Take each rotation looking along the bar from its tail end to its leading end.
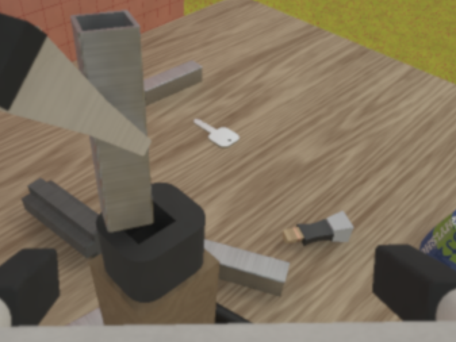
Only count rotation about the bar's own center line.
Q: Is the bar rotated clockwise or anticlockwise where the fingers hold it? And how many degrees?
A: Clockwise, 22 degrees
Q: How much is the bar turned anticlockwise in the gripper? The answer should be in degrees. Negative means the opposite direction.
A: -22
